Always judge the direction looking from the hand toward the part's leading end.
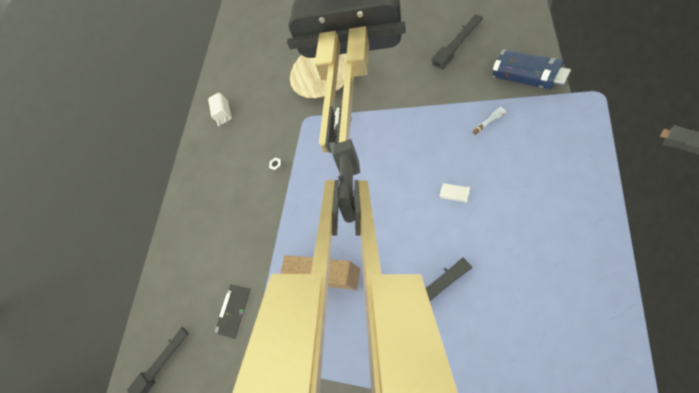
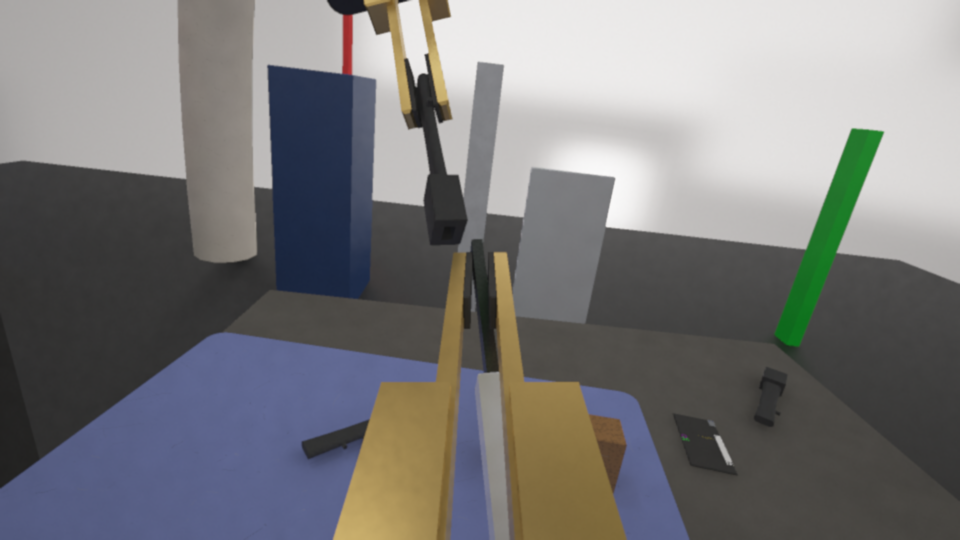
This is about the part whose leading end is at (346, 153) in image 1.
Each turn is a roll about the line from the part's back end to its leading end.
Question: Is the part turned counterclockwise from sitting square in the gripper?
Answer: Yes
